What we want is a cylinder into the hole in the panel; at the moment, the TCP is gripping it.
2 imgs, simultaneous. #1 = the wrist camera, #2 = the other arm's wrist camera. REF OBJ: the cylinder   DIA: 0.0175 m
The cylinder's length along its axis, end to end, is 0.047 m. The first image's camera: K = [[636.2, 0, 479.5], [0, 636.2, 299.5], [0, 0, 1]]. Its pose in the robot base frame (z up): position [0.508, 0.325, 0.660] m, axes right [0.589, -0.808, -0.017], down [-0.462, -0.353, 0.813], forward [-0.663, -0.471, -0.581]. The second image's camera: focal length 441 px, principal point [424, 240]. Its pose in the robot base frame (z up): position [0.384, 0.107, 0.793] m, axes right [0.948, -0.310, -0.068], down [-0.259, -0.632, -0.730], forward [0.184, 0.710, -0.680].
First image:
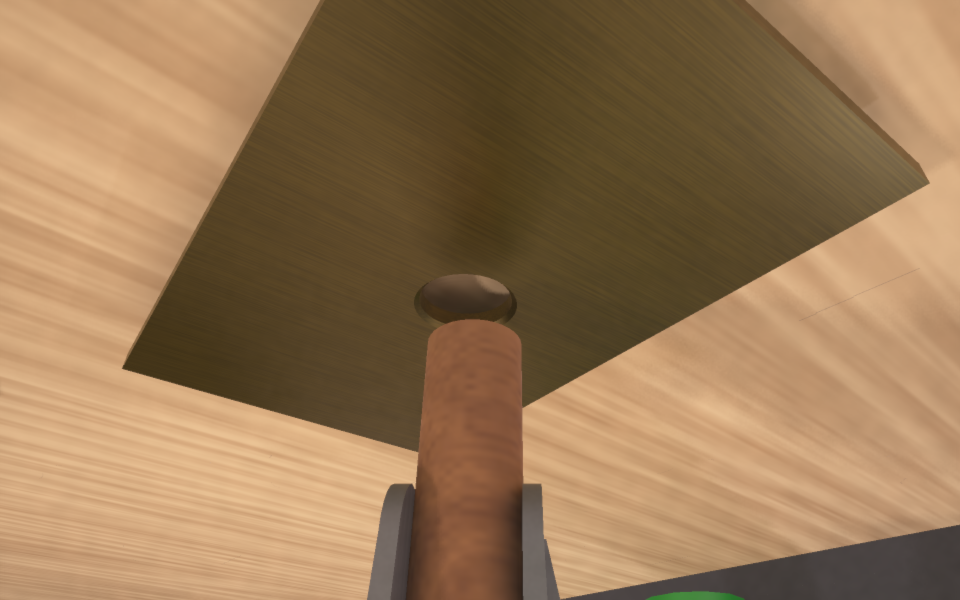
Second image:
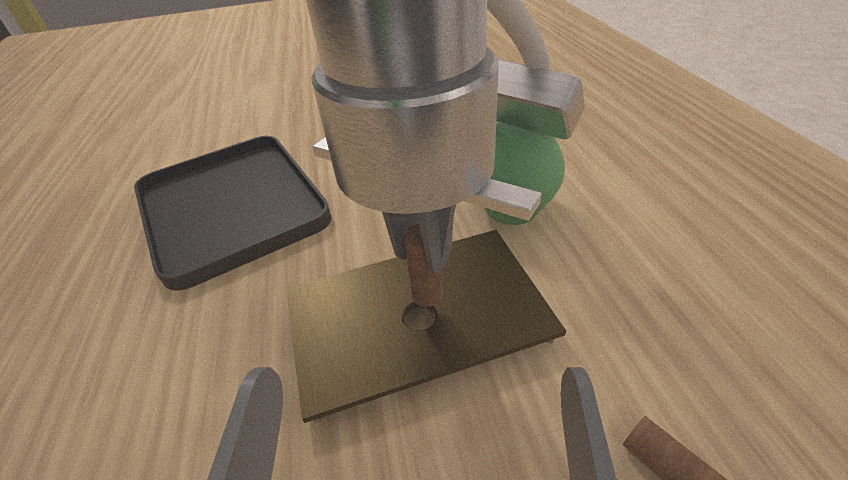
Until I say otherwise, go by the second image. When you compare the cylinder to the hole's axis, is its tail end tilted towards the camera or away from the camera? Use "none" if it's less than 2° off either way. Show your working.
If it were straight, the cylinder would be seen about 40° from end-on
It's seen about 40° from end-on
Its tail end leans 40 - 40 = 0°
So: none
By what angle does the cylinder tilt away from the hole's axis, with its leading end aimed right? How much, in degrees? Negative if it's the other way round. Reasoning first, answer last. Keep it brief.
Leading end at [427, 295]
30 mm back along its center line: [423, 258]
If it were straight, that would be at [423, 258]
The difference has a component of 0.3 px left
At about 1.89 px/mm, that's 0.3 / 1.89 = 0.2 mm
Its tail end leans asin(0.2 / 30) = 0° that way
So: 0
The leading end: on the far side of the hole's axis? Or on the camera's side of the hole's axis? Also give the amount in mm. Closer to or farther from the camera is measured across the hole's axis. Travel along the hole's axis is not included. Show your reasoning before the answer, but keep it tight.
The second image: leading end at [427, 295], hole at [419, 315]
The first image: leading end at [474, 345], hole at [465, 305]
Let g be the gap along the axis, d the offset away from the second image's camera, and s the offset to the right in the second image
s ≈ 5.8 mm
In the second image it looks 10.8 mm out along the axis: 0.61 g + 0.79 d - 0.01 s = 10.8
In the first image it looks 7.4 mm out along the axis: 0.82 g - 0.42 d - 0.39 s = 7.4
Solving: g = 13.5 mm, d = 3.3 mm
So: 3.3 mm to the far side
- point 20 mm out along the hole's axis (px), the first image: [462, 391]
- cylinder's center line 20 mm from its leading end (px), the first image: [471, 446]
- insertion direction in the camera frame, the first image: [0.02, -0.81, 0.58]
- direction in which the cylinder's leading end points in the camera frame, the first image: [0.03, -0.81, 0.58]
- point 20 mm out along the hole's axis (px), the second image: [416, 293]
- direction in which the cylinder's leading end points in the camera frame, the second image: [0.07, 0.74, 0.67]
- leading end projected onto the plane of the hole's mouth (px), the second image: [428, 309]
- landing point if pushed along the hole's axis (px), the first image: [476, 287]
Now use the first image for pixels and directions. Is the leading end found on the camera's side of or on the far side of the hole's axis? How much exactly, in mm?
6.4 mm to the camera's side
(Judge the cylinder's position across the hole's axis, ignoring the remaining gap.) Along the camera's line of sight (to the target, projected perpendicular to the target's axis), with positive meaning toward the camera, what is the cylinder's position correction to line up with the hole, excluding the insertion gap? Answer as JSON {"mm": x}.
{"mm": -6.4}
